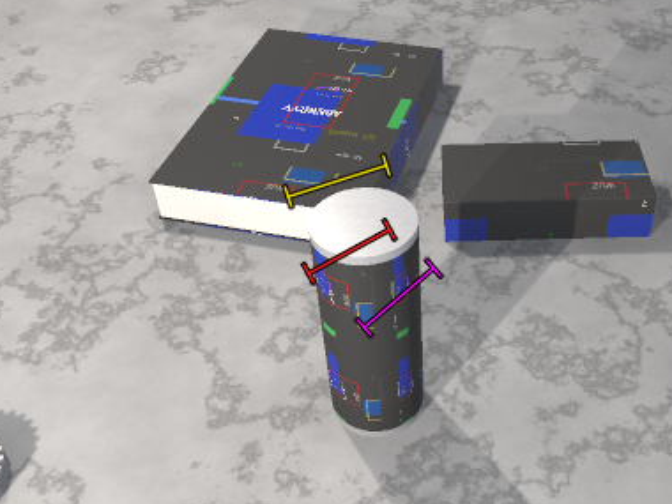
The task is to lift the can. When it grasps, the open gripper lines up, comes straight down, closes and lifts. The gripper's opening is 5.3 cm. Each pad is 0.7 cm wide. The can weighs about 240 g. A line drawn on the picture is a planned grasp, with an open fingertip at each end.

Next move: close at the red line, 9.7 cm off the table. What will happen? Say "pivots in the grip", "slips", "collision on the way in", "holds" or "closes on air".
slips
